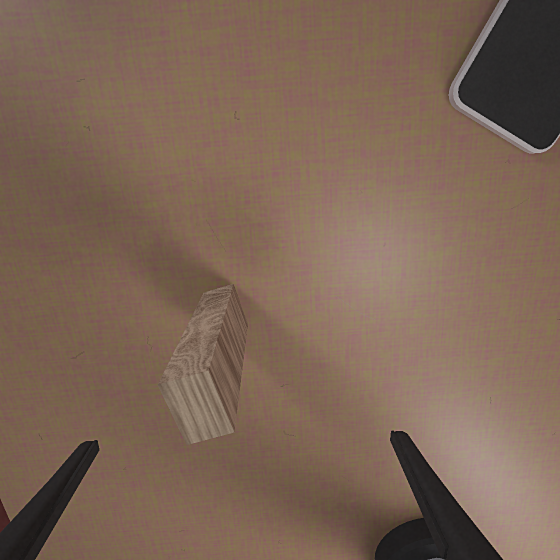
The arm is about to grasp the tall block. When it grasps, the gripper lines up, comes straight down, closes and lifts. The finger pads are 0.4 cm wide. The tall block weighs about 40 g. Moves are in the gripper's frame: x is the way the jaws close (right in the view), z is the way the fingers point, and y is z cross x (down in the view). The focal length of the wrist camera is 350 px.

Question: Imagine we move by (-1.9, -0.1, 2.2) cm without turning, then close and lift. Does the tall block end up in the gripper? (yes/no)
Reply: yes

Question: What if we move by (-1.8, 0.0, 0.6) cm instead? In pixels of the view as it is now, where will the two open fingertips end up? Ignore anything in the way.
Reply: (56, 434) and (338, 425)
